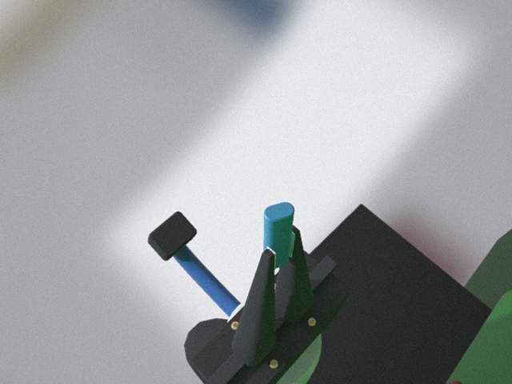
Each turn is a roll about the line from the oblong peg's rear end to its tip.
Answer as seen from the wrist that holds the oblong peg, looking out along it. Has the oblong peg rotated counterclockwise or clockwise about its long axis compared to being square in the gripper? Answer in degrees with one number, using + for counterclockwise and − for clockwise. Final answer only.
+28.3
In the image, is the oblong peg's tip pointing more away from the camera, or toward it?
Toward
